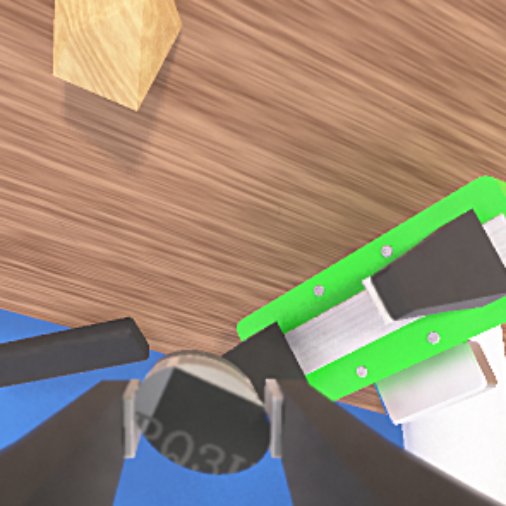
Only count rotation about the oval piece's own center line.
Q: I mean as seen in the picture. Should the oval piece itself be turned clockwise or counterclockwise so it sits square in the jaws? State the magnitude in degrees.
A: Counterclockwise, 24 degrees

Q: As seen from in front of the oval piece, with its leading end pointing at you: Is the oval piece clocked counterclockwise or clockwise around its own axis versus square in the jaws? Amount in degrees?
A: Counterclockwise, 24 degrees
